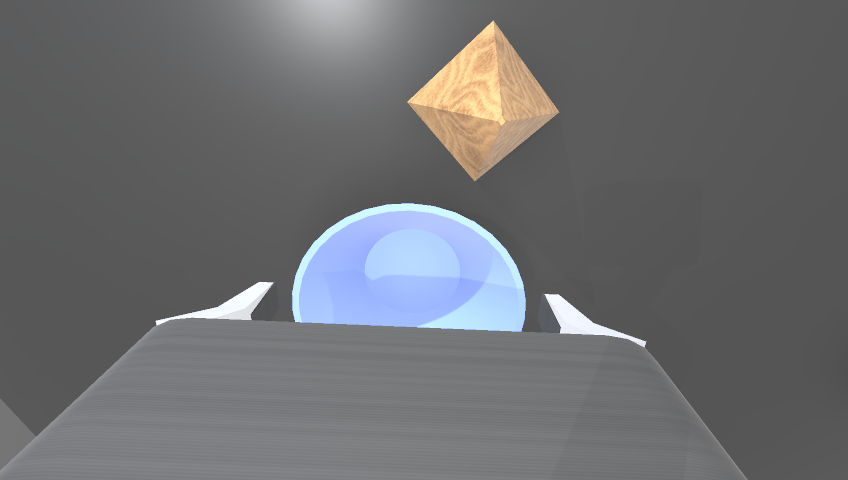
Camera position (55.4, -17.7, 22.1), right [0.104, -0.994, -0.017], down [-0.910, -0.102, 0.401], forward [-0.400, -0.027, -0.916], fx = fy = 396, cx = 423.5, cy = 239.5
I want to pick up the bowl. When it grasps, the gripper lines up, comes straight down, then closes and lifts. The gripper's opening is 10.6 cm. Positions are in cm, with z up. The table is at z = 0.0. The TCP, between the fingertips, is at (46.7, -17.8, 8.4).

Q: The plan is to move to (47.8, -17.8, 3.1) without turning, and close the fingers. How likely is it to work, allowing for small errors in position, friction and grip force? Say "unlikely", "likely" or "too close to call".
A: unlikely

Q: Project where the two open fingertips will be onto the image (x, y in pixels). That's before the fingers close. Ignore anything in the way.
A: (314, 221) and (519, 230)

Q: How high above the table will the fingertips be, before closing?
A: 3.1 cm

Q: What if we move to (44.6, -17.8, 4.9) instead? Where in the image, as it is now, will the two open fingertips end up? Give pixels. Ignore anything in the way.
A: (305, 294) and (514, 302)

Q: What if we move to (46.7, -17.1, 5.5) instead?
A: (285, 261) and (509, 270)

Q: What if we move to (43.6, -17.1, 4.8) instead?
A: (290, 307) and (495, 316)

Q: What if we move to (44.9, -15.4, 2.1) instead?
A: (275, 258) and (463, 266)
